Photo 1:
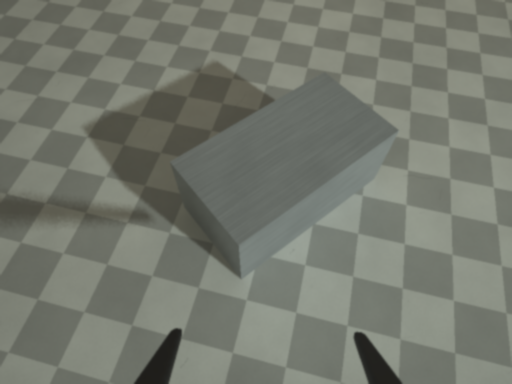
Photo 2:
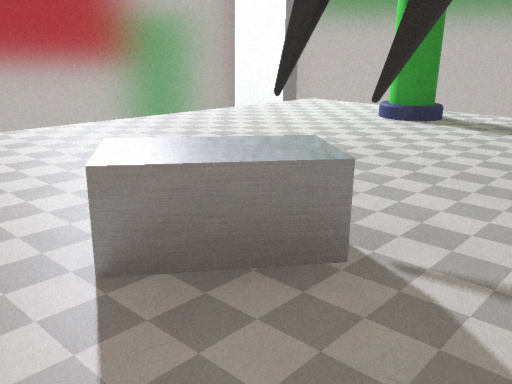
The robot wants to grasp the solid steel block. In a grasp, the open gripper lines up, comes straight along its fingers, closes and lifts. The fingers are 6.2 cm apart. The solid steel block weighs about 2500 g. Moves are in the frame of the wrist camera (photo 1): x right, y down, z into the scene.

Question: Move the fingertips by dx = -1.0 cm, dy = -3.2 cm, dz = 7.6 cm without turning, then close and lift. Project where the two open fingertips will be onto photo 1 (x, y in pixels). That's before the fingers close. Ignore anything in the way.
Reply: [190, 224] and [300, 226]

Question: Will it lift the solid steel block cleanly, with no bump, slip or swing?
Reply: No
